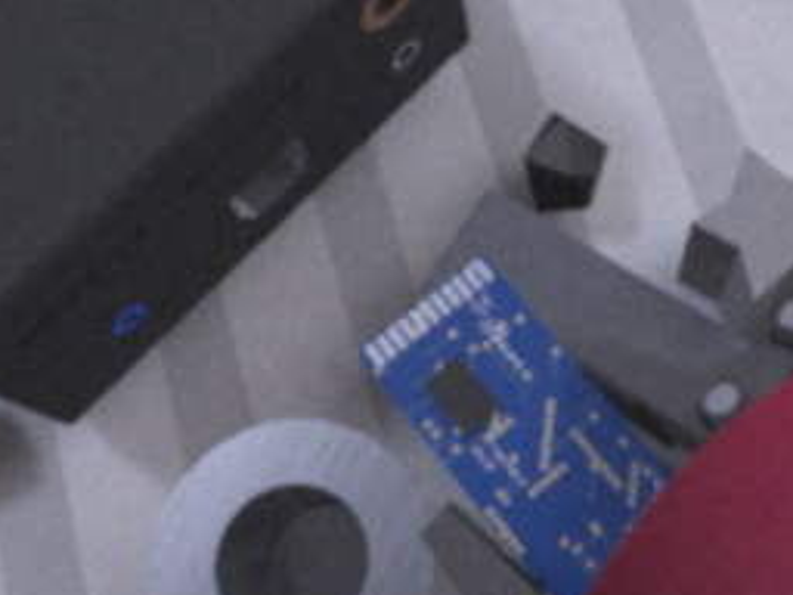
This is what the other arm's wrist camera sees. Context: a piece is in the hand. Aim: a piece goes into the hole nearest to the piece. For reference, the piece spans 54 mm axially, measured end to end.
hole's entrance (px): [242, 137]
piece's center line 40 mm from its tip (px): [594, 516]
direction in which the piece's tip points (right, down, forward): [-0.64, -0.73, 0.25]
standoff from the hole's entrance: 37.9 mm
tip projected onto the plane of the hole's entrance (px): [245, 142]
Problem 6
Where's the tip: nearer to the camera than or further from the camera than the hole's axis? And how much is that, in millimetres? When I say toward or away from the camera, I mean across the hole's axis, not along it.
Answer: further, 2.2 mm
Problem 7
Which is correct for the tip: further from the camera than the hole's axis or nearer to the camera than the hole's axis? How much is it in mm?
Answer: further, 2.2 mm
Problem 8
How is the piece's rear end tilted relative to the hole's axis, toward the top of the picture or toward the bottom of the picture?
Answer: down
